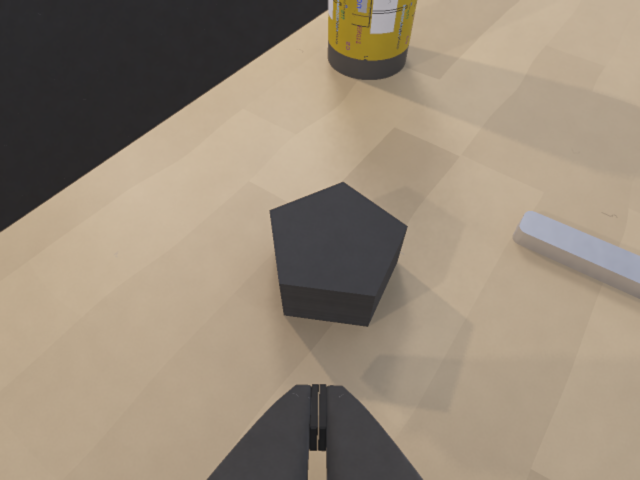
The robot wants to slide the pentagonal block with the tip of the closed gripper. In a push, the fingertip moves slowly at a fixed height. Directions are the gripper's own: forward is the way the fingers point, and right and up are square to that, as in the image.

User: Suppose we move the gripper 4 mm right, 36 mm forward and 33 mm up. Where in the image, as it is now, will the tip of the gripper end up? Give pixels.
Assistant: (331, 275)

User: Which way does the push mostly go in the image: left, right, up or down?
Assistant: up

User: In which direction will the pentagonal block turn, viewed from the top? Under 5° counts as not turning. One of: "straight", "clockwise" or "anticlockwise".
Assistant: straight

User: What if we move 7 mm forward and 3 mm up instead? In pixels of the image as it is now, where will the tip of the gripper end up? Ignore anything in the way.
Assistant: (319, 376)

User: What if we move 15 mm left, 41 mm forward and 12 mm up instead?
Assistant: (286, 315)

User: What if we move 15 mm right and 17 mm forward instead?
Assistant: (357, 371)

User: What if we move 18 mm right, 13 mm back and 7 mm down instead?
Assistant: (373, 437)
